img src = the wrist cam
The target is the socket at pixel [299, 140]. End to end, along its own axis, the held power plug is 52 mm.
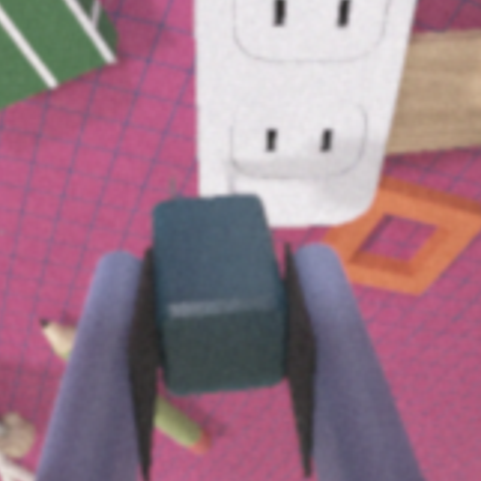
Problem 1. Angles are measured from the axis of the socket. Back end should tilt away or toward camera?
away
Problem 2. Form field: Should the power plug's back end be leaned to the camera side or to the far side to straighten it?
The back end should be leaned 13° to the far side.
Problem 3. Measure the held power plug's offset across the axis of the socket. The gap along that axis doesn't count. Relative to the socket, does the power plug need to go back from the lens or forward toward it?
Forward toward the lens, 3.0 mm.
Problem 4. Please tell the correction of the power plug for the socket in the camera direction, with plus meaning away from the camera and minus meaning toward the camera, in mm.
-3.0 mm
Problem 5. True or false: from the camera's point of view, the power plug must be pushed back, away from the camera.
False
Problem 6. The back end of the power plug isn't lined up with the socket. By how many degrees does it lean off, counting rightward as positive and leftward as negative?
+5°
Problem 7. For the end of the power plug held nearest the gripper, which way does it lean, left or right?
right
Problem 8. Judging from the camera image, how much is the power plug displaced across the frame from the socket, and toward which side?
22.6 mm toward the left
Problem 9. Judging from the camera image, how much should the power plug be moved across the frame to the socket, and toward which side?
22.6 mm toward the right
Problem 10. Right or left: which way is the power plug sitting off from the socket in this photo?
left
